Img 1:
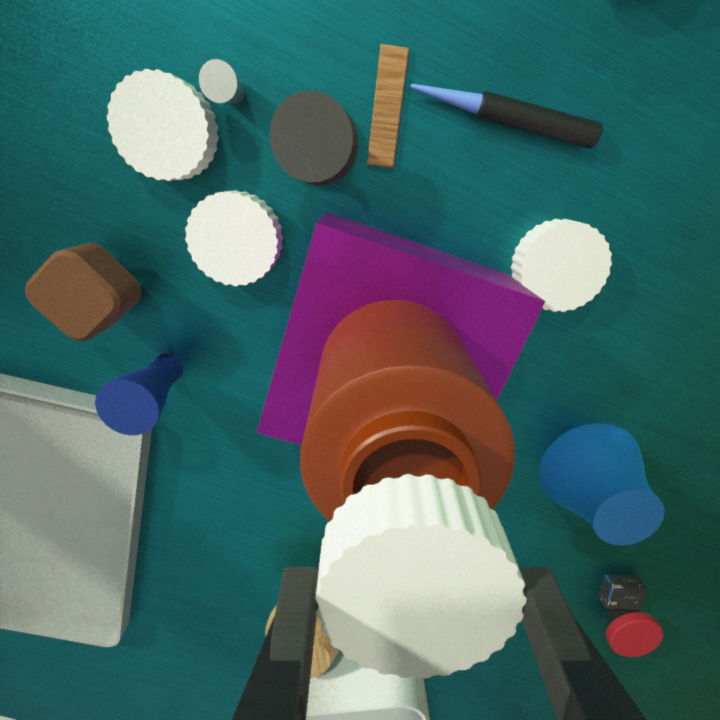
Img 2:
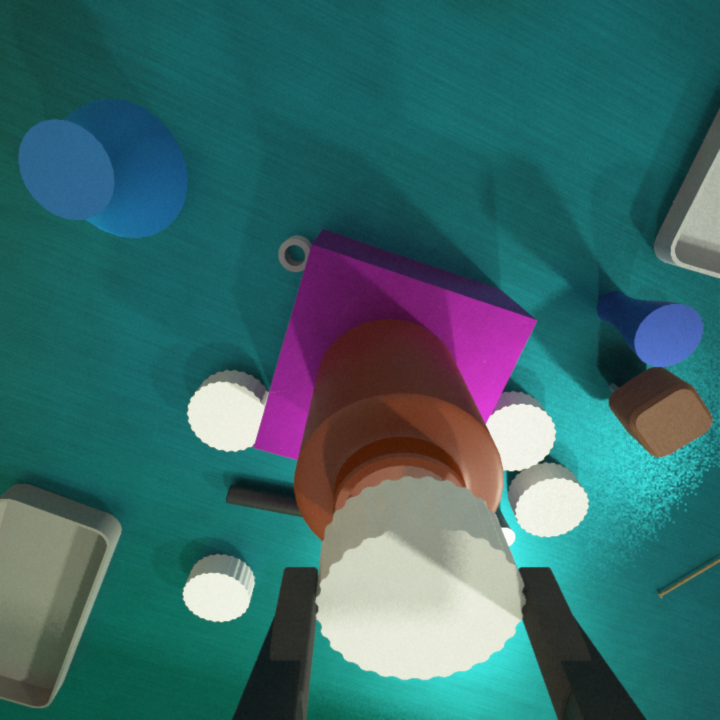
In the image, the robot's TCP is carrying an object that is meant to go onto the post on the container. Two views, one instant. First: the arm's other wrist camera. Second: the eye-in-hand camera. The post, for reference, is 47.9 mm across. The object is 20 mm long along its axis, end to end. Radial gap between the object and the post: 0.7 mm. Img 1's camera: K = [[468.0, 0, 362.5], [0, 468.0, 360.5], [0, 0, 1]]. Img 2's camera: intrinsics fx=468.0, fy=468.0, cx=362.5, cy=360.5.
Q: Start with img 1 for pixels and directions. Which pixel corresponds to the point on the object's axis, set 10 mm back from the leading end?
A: (416, 577)
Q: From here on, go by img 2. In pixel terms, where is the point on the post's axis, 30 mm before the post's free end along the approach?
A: (409, 584)
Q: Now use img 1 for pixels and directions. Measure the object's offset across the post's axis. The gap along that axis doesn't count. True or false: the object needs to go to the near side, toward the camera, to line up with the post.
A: True
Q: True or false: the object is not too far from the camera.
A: False
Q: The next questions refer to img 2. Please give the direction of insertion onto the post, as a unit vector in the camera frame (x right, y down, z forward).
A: [0.00, -0.37, 0.93]
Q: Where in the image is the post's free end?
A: (401, 513)
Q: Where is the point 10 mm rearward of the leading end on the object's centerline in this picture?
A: (416, 579)
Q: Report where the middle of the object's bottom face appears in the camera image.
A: (412, 552)
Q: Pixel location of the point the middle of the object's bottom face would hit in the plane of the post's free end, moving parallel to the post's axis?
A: (405, 502)
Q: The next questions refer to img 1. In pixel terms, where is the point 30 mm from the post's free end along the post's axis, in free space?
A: (421, 557)
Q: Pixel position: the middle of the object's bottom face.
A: (413, 550)
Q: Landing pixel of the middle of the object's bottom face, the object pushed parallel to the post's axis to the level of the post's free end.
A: (406, 501)
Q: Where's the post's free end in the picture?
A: (410, 489)
